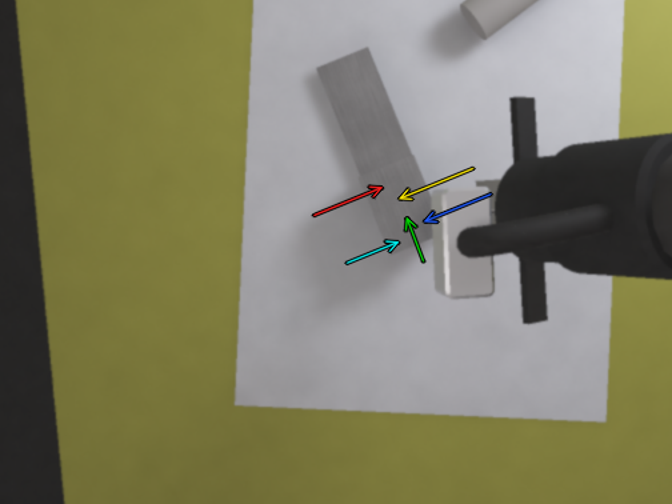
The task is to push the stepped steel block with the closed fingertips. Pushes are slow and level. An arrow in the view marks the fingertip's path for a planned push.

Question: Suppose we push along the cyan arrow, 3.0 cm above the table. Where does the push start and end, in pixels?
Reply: From [346, 263] to [397, 242]

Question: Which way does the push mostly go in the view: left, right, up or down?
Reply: right

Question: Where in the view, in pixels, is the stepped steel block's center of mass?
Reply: [393, 182]

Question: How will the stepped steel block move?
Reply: It slides, and turns counterclockwise by about 20° (seen from above).
